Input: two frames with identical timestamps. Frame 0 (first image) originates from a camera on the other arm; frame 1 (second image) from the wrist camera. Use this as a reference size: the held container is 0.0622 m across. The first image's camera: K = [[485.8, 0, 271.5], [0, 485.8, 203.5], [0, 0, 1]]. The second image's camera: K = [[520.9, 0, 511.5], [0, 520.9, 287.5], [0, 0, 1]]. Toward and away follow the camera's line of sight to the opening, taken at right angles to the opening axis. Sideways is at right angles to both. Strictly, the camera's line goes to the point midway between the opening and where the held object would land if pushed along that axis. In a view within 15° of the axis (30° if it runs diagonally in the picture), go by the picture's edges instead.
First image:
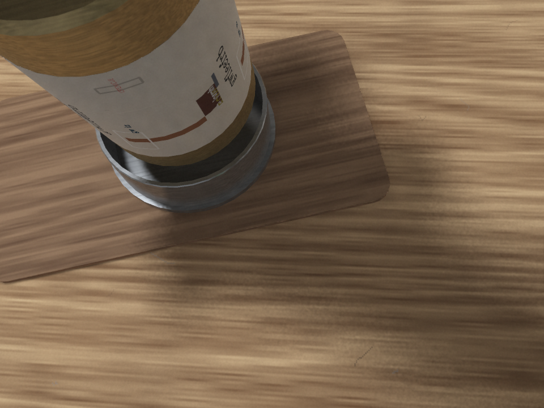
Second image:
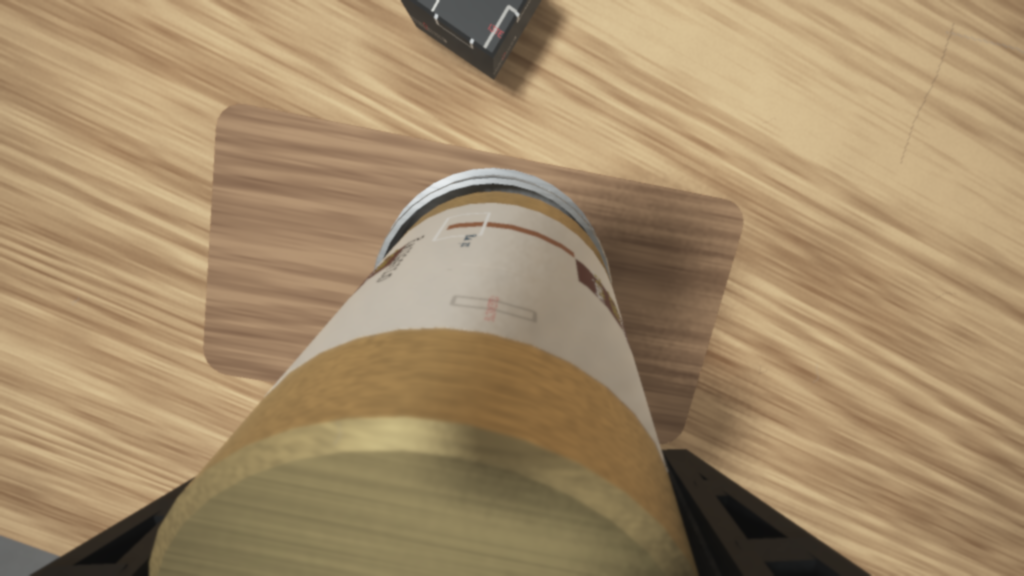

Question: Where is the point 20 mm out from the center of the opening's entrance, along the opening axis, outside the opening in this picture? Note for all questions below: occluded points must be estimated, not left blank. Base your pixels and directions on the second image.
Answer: [491, 320]
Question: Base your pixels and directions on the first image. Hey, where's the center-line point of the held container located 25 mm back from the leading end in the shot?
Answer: [157, 61]
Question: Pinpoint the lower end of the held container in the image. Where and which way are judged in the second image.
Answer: [498, 299]
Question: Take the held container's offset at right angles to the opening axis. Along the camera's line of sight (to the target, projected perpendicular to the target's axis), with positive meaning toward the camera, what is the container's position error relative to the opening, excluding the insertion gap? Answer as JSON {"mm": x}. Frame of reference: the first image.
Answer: {"mm": -1.9}
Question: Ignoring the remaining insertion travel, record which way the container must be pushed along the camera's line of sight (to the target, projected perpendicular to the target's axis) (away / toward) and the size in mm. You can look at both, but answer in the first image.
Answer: Toward, 1.9 mm
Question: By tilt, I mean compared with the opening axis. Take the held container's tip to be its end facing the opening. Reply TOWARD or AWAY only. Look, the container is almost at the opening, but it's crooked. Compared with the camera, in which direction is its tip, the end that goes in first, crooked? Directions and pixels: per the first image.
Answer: AWAY
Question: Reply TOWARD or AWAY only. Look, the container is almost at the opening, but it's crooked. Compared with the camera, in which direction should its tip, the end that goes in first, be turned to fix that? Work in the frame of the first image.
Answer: TOWARD
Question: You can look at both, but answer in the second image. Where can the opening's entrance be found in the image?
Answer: [492, 300]
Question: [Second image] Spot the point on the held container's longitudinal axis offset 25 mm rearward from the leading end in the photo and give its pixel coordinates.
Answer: [489, 342]
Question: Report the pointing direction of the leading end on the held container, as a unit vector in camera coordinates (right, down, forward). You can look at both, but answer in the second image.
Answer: [0.06, -0.39, 0.92]
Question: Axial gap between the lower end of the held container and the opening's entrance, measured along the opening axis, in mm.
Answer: 7.1 mm
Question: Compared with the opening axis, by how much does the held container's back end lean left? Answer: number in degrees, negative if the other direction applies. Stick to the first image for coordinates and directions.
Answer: 5.4
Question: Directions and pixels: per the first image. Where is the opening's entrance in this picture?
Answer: [179, 106]
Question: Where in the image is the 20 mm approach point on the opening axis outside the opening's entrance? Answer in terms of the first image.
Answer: [166, 76]
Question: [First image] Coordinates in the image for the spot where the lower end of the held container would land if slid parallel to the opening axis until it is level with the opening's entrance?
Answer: [182, 101]
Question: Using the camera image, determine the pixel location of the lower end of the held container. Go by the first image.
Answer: [178, 91]
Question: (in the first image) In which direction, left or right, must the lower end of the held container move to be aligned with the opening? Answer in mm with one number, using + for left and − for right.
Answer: 1.7
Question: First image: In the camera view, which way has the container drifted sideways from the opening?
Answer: To the right
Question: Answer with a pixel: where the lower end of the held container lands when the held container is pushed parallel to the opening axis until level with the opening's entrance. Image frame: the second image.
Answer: [498, 293]
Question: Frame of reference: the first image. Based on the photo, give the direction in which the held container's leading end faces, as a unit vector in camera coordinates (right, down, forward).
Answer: [0.09, 0.19, 0.98]
